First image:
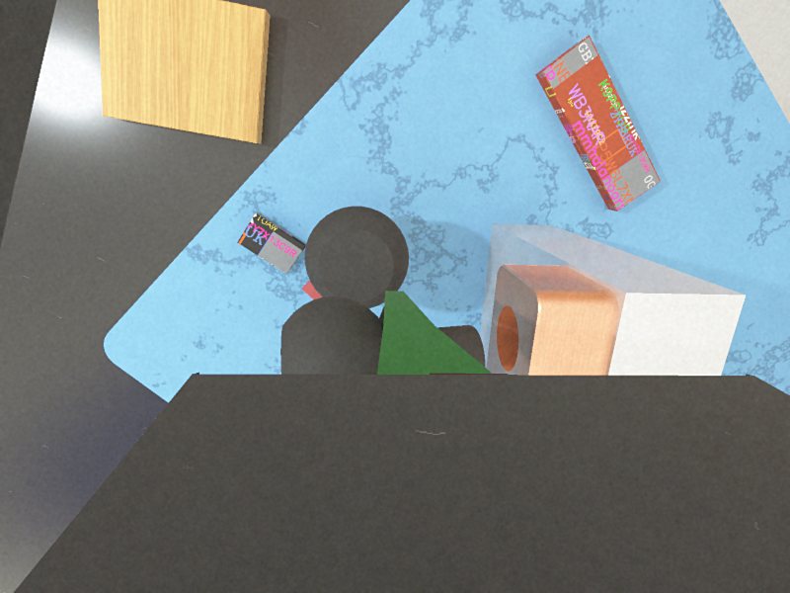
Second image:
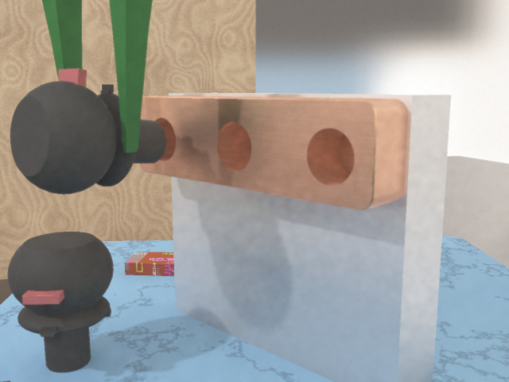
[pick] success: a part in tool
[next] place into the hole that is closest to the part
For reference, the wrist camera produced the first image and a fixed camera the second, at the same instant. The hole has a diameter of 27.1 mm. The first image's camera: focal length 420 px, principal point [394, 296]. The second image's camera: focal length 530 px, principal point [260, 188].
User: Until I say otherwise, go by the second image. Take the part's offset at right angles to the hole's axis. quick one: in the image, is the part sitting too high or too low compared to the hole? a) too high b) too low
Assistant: b
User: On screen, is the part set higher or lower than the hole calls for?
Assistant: lower
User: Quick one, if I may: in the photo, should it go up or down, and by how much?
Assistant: Up, 1 mm
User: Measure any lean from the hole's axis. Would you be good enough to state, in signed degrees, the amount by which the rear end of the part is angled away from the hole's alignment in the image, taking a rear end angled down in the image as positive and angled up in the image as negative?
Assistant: -5.9°
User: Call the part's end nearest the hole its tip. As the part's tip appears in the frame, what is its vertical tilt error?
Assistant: Tip tilted down
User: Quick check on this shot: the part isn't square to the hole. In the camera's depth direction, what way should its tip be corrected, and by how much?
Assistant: Toward the camera, 3.9°
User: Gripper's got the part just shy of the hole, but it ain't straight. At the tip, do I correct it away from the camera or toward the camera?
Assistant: Toward
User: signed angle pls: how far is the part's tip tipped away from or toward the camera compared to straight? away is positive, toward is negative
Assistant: +3.9°
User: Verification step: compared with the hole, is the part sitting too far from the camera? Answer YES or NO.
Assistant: NO
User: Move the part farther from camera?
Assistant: Yes
